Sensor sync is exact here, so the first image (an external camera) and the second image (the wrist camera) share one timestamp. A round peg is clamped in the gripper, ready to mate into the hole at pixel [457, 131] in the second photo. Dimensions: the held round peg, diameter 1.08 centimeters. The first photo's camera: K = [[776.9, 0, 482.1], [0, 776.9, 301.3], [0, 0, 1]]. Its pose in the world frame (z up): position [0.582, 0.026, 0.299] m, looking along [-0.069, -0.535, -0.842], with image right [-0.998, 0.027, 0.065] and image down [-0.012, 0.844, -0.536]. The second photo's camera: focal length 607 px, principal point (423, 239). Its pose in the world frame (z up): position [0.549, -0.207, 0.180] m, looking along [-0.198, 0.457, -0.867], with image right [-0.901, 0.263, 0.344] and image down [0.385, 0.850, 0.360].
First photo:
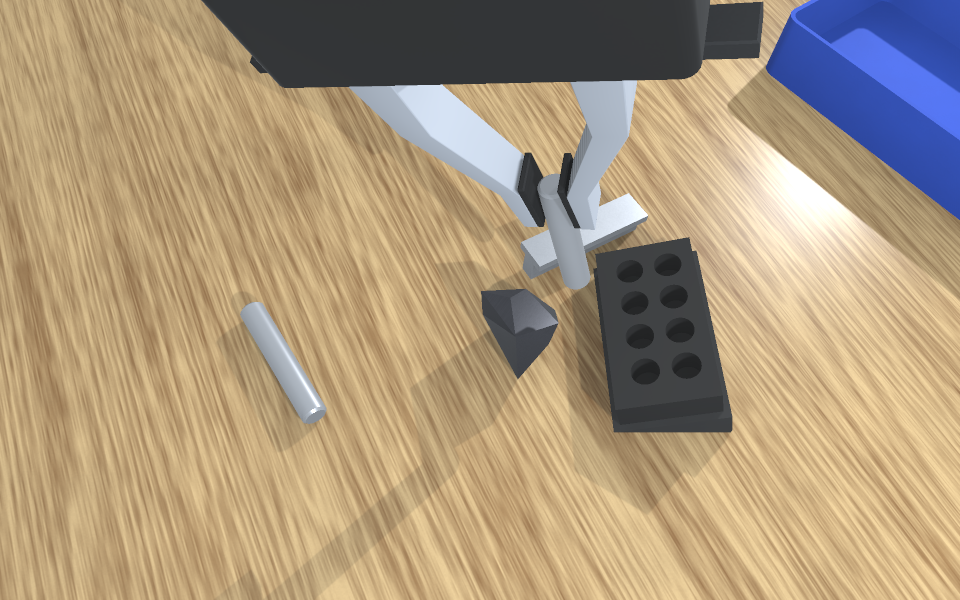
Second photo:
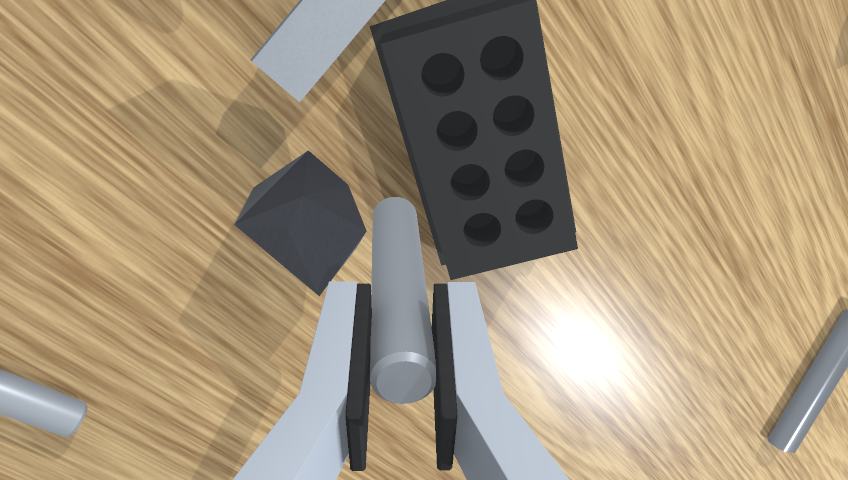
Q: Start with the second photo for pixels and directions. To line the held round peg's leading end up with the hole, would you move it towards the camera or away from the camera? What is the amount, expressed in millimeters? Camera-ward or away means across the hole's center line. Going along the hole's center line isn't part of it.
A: towards, 9 mm
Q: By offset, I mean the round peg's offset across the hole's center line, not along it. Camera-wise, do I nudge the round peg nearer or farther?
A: nearer
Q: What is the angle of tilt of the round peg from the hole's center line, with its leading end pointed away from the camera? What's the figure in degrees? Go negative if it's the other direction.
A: -1
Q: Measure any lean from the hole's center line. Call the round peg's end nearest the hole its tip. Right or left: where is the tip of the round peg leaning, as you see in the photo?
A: left
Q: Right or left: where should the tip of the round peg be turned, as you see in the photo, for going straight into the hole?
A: right
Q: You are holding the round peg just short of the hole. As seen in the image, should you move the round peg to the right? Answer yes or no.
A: Yes
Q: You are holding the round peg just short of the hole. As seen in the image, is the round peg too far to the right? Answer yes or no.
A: No
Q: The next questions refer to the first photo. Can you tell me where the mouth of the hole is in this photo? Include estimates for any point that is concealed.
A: (634, 302)
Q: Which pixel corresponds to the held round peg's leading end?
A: (577, 279)
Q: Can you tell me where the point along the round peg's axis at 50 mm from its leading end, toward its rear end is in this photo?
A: (557, 203)
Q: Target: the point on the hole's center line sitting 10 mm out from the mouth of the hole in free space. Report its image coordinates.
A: (631, 290)
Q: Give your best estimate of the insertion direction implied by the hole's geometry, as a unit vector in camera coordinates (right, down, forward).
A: [0.27, 0.51, 0.82]
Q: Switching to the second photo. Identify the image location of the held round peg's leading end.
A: (394, 215)
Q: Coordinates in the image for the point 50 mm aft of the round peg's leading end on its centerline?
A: (401, 341)
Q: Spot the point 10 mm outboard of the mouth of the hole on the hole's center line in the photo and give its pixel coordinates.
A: (460, 142)
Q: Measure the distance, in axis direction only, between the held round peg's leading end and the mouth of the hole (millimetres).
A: 34 mm
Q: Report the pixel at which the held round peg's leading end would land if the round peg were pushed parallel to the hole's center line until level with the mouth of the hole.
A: (396, 165)
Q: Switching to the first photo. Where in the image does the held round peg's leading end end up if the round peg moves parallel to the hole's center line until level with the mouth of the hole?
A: (590, 320)
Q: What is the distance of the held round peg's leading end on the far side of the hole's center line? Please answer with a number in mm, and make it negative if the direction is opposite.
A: -3
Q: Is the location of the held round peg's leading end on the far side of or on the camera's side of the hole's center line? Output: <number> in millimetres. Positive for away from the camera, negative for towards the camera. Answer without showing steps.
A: -3
